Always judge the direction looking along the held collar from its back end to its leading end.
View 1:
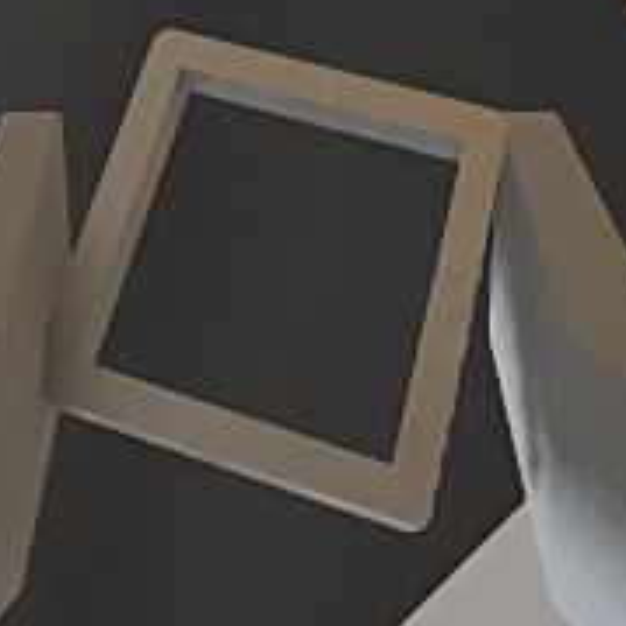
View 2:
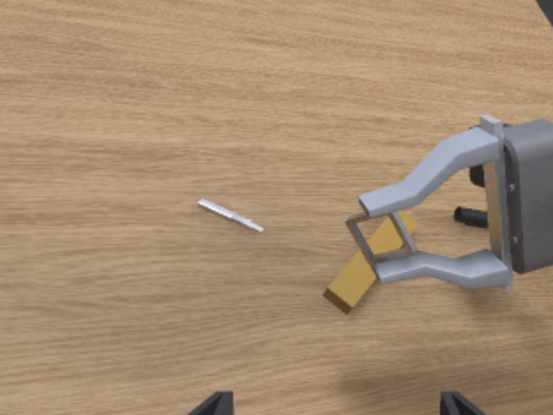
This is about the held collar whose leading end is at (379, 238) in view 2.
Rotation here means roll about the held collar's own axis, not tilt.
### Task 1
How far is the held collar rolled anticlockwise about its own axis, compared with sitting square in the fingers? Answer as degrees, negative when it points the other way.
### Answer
-17

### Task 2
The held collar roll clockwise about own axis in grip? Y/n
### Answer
yes
